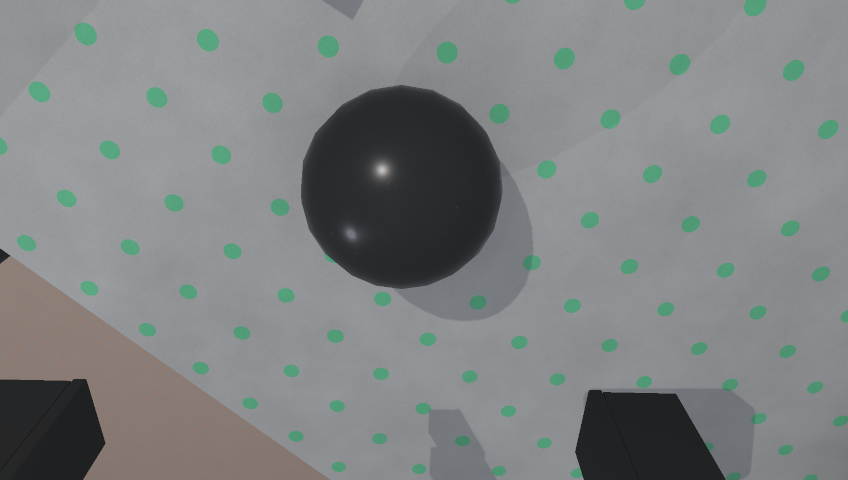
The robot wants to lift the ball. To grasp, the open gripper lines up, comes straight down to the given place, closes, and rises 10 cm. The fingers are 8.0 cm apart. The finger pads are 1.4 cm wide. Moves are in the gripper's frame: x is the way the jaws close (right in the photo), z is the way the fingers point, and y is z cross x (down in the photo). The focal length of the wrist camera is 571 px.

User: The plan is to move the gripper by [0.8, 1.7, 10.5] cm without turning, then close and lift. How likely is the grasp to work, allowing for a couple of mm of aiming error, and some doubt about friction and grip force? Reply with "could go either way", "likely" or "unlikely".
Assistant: could go either way
